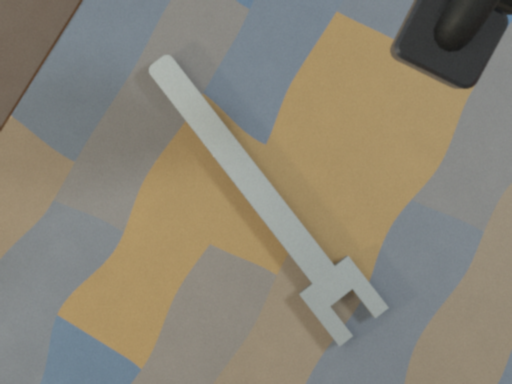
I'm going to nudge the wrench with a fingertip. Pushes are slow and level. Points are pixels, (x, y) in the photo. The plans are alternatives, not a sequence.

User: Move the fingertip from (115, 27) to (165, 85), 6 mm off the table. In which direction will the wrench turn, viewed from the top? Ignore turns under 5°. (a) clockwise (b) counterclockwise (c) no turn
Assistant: c

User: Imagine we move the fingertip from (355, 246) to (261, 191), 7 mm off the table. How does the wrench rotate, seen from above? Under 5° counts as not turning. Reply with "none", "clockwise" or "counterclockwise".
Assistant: none

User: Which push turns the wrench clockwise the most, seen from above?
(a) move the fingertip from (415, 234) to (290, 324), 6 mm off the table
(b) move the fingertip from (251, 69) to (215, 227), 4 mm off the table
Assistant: (a)
